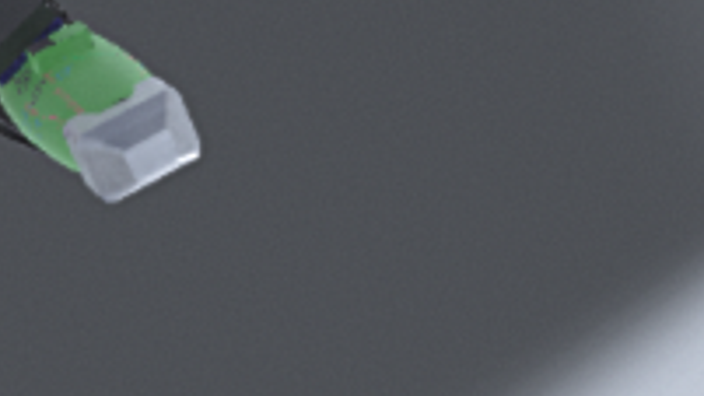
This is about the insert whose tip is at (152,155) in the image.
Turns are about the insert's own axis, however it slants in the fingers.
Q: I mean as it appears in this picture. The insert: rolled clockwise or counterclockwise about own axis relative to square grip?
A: Clockwise
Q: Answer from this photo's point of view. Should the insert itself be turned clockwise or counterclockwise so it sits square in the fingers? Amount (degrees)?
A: 18.5 degrees counterclockwise
